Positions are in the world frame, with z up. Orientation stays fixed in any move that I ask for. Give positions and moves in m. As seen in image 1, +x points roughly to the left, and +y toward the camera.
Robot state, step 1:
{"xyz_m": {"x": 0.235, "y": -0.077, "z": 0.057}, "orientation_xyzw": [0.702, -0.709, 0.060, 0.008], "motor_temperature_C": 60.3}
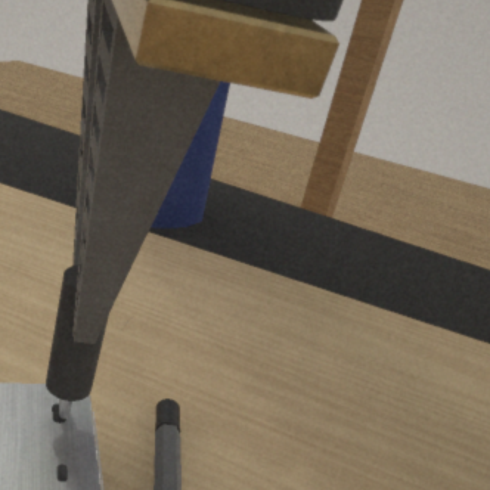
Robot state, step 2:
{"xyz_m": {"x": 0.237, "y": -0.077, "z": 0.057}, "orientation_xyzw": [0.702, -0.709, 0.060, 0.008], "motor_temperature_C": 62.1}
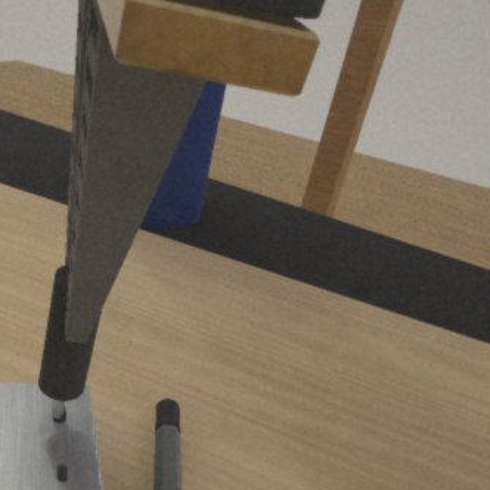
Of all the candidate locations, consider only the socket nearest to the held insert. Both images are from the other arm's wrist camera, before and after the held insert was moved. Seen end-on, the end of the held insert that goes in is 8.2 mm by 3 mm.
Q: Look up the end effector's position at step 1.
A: {"x": 0.235, "y": -0.077, "z": 0.057}
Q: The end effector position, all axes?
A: {"x": 0.237, "y": -0.077, "z": 0.057}
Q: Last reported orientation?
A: [0.702, -0.709, 0.060, 0.008]
